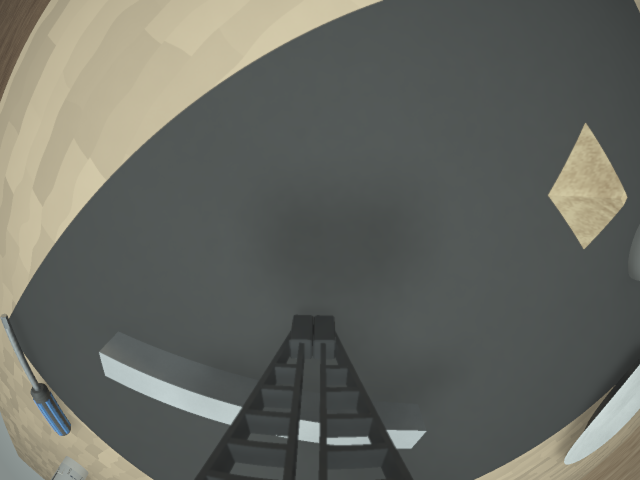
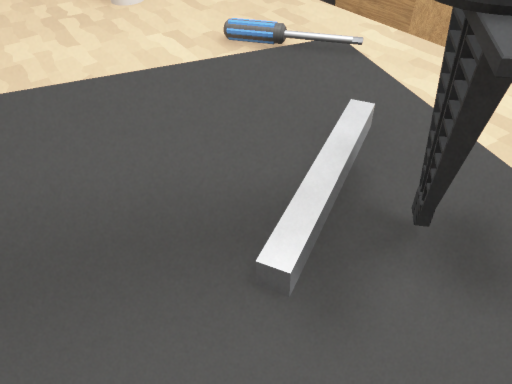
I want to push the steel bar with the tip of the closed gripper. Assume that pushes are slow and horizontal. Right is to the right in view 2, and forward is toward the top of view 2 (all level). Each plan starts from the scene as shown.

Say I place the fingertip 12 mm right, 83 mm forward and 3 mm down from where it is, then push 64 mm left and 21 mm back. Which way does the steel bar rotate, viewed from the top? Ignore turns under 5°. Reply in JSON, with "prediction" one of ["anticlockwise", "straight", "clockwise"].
{"prediction": "anticlockwise"}

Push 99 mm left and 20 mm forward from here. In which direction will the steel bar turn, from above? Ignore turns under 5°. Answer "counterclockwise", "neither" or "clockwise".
clockwise

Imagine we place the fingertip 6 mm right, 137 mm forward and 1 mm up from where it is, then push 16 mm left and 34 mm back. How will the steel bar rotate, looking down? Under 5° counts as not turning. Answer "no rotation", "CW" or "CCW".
no rotation

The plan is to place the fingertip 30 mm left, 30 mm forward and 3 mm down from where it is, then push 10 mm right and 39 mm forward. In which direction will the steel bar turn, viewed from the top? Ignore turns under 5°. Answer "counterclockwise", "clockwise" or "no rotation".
no rotation

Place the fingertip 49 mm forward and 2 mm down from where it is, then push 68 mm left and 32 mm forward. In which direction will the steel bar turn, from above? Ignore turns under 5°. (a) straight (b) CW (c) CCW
c

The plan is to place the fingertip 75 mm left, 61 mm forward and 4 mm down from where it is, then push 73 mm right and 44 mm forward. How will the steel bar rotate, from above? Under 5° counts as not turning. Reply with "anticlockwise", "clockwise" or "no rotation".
clockwise
